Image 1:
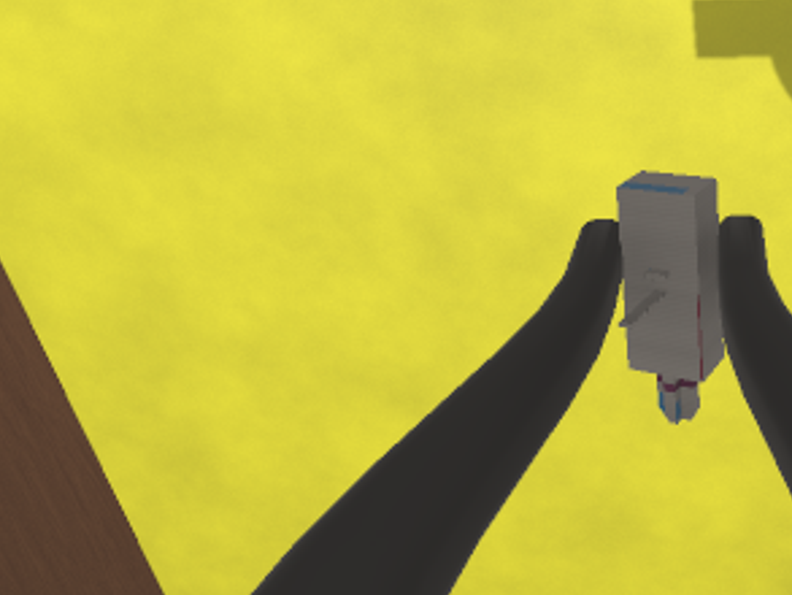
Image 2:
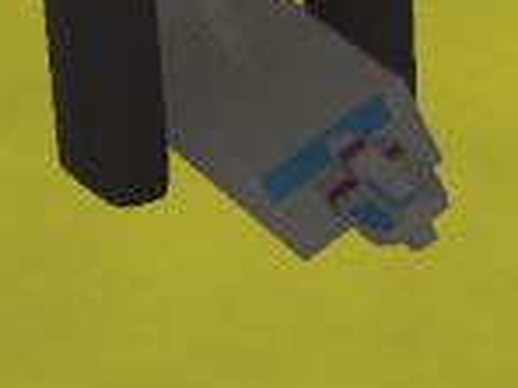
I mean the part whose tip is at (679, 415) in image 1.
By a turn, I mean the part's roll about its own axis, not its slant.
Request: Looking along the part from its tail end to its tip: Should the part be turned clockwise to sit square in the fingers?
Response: no
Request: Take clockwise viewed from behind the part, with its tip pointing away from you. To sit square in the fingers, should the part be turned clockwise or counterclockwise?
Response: counterclockwise
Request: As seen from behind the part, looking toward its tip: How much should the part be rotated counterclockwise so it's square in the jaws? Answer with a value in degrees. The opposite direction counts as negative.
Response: 23
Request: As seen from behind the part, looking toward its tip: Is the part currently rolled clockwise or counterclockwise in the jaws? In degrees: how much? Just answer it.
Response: clockwise, 23 degrees
